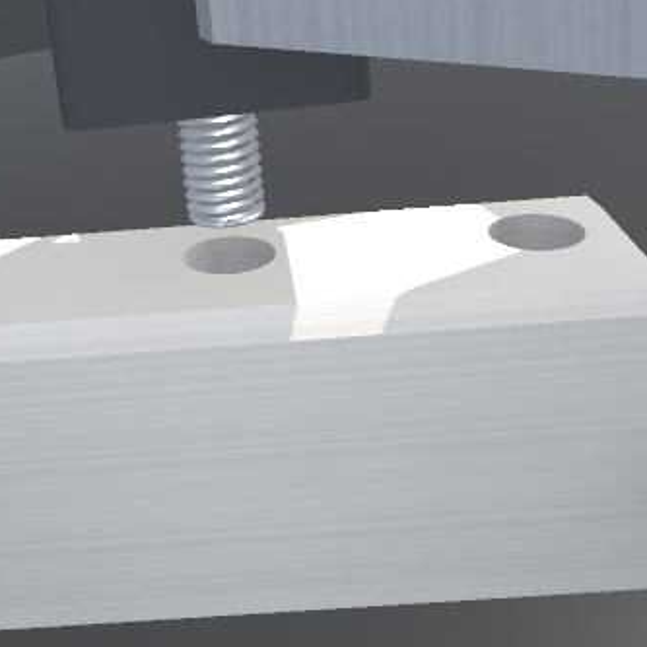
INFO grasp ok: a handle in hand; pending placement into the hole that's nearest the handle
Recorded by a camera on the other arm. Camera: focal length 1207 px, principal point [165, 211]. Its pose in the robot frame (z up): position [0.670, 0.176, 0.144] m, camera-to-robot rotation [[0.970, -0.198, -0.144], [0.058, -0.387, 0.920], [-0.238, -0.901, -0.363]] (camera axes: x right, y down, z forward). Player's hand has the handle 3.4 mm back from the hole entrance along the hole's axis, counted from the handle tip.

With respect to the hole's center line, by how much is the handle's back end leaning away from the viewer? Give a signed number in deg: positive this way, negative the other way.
2

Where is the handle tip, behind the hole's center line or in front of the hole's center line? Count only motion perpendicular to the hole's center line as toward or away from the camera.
behind

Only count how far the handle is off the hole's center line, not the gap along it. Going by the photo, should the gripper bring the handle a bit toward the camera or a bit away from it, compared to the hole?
A bit toward the camera, 2 mm.

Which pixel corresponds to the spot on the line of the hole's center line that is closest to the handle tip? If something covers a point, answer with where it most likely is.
[227, 223]

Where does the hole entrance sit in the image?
[229, 254]

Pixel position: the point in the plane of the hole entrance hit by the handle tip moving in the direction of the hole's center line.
[229, 245]

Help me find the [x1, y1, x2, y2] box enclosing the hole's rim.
[183, 236, 276, 274]

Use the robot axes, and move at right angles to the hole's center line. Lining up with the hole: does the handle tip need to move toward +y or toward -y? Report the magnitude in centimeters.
-y, 0.2 cm

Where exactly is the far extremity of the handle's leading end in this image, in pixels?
[226, 202]

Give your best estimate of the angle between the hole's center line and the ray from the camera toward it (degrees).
66°

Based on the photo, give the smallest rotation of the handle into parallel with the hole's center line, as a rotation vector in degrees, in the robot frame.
[2, 2, 0]

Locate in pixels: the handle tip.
[226, 215]

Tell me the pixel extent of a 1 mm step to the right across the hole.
10.0

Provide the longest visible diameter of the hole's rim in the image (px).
93 px

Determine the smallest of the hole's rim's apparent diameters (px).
37 px

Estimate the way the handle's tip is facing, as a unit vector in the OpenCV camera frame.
[0.11, 0.94, 0.34]

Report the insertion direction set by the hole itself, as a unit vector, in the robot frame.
[-0.15, -0.02, -0.99]
